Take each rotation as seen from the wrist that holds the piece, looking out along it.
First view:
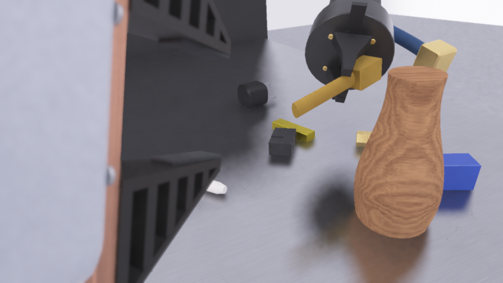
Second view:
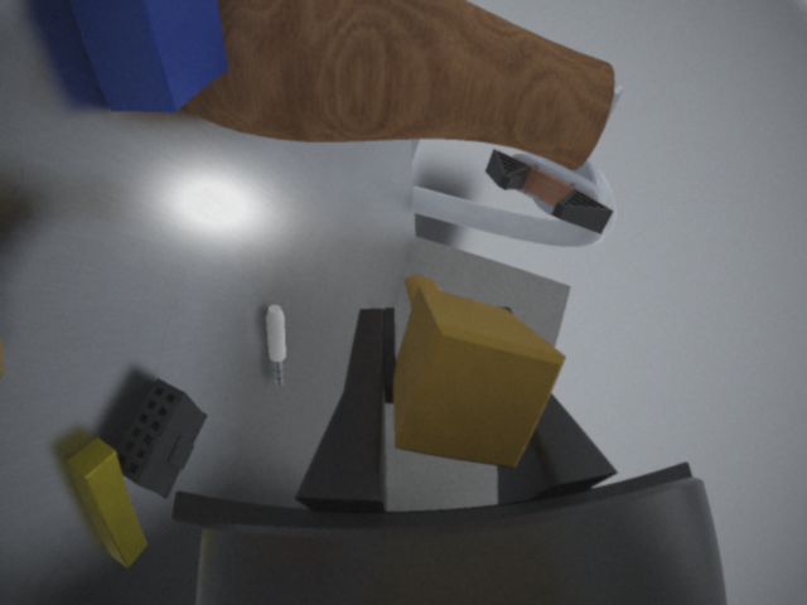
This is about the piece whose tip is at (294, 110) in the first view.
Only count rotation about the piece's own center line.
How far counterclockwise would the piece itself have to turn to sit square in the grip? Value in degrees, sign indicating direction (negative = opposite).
16
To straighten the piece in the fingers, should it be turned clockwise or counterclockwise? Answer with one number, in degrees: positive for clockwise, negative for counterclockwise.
-16
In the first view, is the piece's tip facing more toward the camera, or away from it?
toward
